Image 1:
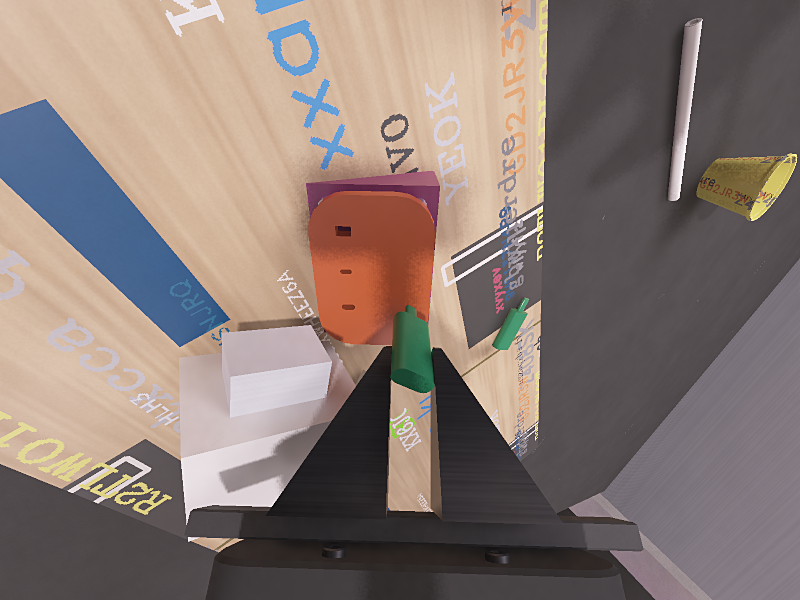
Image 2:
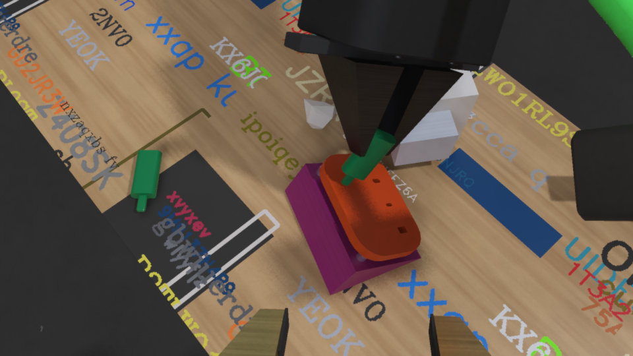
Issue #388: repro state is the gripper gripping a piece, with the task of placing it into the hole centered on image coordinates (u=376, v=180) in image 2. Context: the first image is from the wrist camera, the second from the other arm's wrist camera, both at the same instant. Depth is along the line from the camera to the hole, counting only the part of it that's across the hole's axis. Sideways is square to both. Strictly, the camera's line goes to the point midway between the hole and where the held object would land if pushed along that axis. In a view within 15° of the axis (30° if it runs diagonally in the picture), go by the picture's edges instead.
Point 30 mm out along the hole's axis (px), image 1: [335, 358]

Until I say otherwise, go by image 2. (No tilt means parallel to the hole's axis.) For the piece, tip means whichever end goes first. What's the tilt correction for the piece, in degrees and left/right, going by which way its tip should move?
2.1° left
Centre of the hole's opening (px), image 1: [348, 307]
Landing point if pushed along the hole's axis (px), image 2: [342, 185]
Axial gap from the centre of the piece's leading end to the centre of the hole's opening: 2 mm

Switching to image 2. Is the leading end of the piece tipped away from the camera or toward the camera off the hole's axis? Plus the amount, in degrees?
Toward, 1.2°
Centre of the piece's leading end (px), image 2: [344, 183]

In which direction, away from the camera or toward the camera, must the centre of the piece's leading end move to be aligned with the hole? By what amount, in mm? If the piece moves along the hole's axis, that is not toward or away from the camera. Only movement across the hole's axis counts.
Away, 22 mm

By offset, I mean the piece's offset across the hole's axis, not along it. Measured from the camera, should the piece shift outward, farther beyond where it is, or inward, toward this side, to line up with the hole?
Outward

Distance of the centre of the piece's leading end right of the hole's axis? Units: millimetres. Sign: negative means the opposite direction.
-11

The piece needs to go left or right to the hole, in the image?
Right
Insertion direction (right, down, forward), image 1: [0.02, -0.53, 0.85]
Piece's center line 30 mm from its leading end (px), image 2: [375, 145]

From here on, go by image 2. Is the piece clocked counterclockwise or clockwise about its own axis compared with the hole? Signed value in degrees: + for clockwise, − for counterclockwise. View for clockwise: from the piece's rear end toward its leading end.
29.4

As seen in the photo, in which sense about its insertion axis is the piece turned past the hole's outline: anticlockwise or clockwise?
clockwise
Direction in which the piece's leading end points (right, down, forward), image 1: [0.02, -0.57, 0.82]
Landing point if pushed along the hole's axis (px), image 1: [410, 305]
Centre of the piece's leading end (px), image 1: [410, 308]
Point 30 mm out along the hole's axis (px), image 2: [408, 146]

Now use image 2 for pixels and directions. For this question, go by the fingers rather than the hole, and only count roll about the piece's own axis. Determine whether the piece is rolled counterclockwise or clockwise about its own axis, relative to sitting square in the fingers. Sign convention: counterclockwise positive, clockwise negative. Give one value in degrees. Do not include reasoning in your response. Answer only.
-29.4
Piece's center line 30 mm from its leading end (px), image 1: [412, 363]

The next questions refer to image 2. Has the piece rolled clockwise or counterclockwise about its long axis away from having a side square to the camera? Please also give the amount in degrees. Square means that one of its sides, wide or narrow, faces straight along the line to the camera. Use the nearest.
Unclear from this view: probably between 8.0° counterclockwise and 50.0° counterclockwise. A closer look or another angle would help.
